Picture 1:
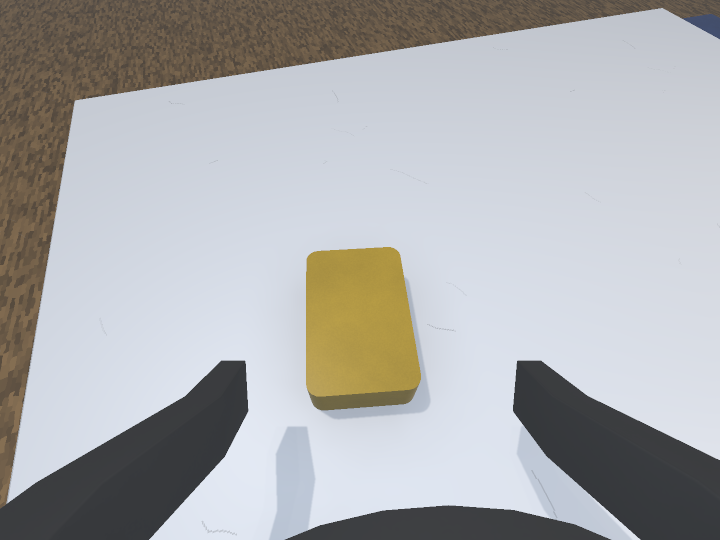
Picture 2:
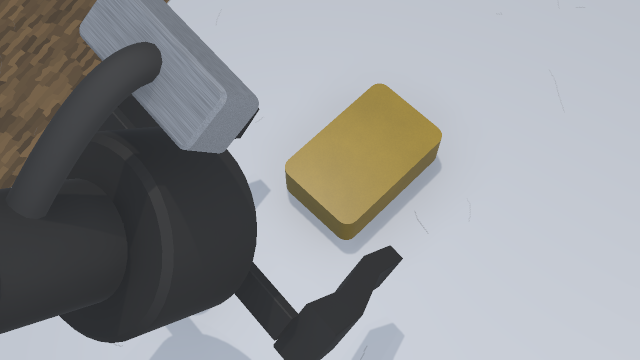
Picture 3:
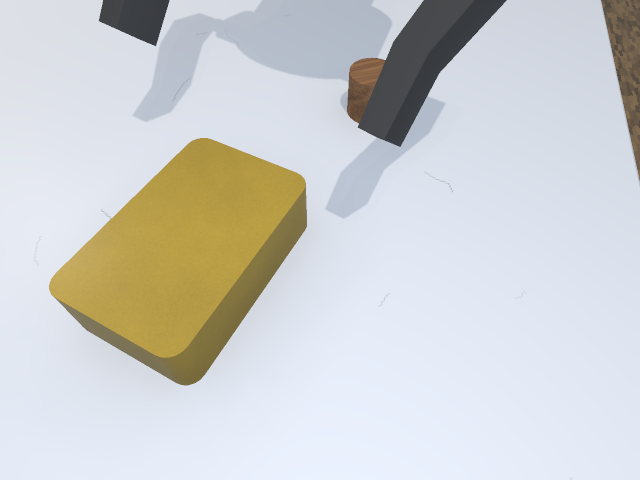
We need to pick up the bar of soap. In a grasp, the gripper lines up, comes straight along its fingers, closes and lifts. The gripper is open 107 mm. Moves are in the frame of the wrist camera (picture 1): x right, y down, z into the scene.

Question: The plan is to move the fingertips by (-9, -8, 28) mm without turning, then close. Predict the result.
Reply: The fingers miss it, and close on air.

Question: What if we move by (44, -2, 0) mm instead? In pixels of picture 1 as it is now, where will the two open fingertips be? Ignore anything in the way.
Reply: (357, 382) and (624, 382)

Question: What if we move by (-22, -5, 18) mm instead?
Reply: (209, 363) and (448, 363)
